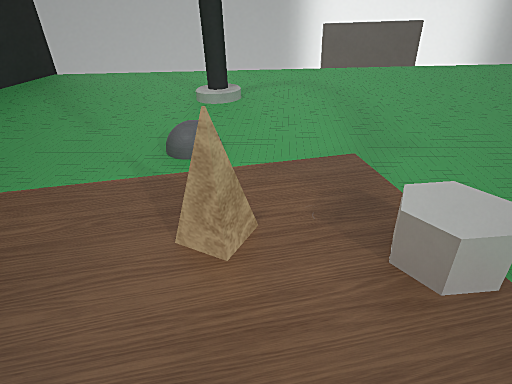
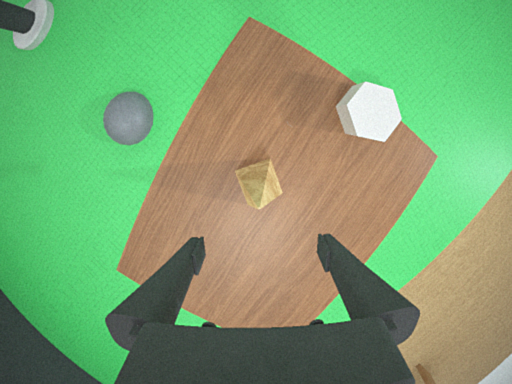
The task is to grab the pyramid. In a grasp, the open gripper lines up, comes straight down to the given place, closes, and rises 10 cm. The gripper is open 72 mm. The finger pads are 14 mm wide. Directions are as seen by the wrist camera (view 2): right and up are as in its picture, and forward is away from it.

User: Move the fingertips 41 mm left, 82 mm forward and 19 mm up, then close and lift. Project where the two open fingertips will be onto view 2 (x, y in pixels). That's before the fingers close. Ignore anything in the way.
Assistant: [179, 207] and [253, 206]

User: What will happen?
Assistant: A finger hits the pyramid on the way in.

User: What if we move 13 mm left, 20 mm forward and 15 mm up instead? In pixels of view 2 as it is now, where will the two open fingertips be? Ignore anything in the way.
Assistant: [192, 219] and [292, 217]

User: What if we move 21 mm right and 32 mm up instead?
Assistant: [237, 196] and [349, 193]

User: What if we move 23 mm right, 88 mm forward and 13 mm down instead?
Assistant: [245, 240] and [318, 237]

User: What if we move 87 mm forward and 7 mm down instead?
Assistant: [222, 234] and [296, 232]

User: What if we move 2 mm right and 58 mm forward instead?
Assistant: [220, 232] and [304, 229]

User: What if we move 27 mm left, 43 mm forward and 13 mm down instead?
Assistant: [183, 249] and [270, 248]

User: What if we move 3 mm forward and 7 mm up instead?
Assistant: [206, 234] and [316, 232]

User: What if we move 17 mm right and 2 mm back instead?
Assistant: [230, 247] and [342, 242]
